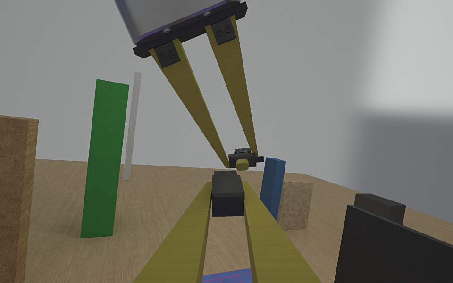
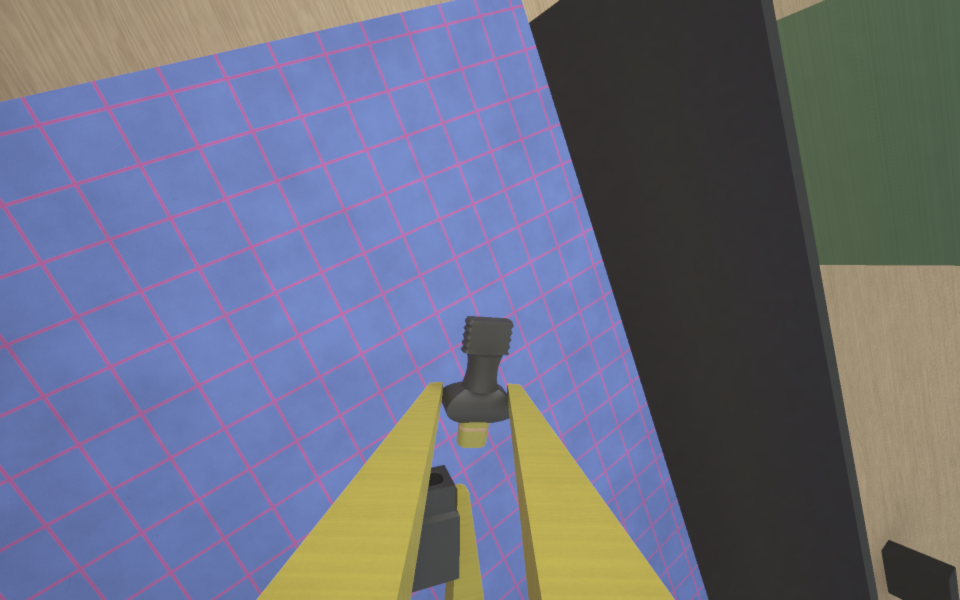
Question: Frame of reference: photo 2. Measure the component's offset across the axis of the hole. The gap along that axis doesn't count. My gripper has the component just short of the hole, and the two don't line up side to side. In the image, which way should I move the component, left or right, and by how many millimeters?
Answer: Left, 16.5 mm

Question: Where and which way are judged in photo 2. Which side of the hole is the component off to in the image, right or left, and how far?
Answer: Right, 16.5 mm

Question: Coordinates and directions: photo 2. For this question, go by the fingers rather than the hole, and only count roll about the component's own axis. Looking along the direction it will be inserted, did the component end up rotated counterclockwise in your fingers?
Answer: Yes

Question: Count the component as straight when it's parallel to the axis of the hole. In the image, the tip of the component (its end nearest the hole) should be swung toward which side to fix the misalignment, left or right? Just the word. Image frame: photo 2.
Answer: right

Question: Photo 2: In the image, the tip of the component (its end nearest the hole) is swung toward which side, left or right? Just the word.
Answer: left

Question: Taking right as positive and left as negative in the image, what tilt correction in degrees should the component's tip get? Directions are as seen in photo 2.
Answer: 7°

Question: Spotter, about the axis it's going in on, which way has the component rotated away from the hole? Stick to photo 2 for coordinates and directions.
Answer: Clockwise

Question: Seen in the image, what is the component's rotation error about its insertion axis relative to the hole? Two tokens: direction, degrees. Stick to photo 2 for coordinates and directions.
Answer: clockwise 6
